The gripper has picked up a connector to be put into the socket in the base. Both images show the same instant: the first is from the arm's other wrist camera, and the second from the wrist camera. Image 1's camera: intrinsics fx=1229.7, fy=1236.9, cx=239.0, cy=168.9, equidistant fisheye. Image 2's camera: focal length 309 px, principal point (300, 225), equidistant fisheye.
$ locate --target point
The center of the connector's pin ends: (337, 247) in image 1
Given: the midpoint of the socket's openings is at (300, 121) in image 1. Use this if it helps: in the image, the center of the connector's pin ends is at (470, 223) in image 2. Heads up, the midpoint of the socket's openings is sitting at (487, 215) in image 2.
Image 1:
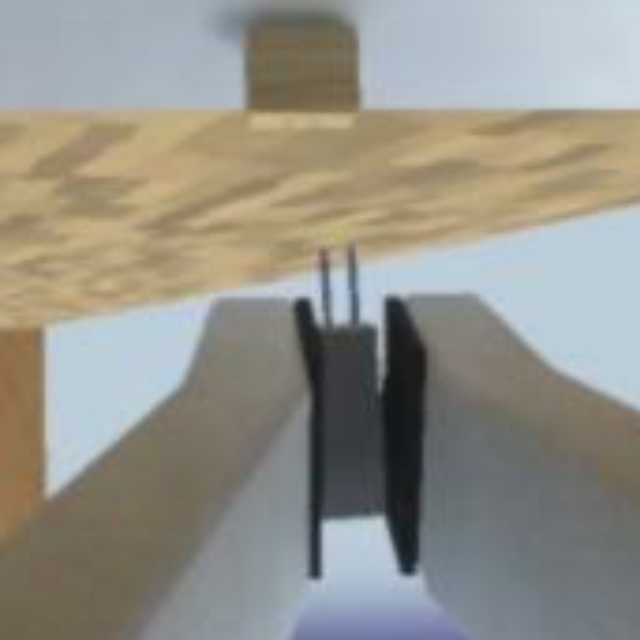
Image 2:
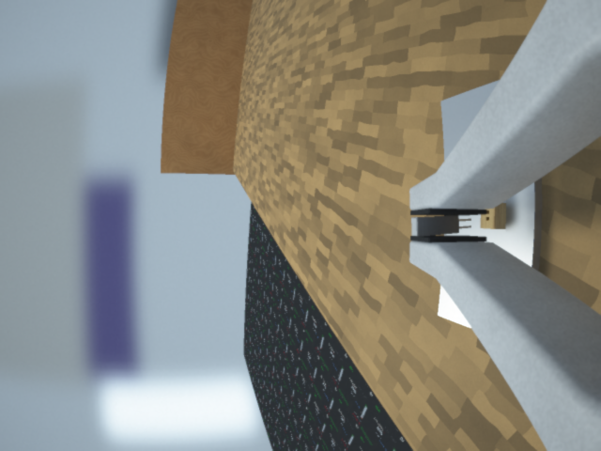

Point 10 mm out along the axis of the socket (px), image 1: (303, 228)
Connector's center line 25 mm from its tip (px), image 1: (352, 514)
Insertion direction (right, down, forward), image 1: [-0.02, -0.99, 0.17]
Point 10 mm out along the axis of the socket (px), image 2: (472, 214)
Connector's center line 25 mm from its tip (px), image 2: (414, 226)
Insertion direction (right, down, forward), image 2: [0.94, 0.00, 0.34]
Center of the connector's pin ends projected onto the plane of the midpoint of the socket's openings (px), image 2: (488, 223)
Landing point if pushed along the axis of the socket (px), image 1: (333, 119)
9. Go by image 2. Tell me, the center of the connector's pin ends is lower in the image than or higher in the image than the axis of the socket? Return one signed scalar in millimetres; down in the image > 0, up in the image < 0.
3.0
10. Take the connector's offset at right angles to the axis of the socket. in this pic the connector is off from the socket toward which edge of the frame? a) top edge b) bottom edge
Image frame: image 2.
b
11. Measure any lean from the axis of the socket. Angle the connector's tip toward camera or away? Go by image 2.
away
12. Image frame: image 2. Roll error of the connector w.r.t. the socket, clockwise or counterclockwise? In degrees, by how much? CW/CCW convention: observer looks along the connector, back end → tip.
Can't tell exactly from this view: probably between 17 degrees clockwise and 18 degrees counterclockwise. I'd look again from closer, or from another side.
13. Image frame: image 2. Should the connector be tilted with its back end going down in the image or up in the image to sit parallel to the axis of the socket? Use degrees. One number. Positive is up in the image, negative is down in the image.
3
